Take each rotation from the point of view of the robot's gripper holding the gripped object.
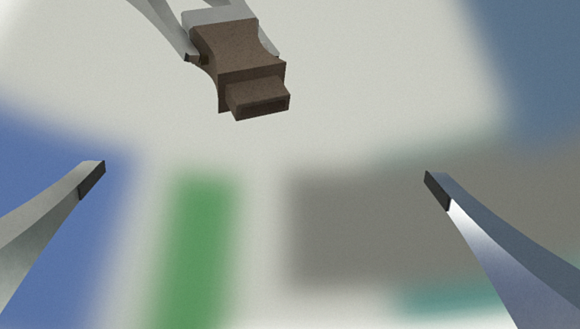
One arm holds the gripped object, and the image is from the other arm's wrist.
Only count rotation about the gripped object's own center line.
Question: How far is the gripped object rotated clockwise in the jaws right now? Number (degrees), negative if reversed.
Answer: 14

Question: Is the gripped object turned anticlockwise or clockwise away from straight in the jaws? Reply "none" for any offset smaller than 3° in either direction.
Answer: clockwise
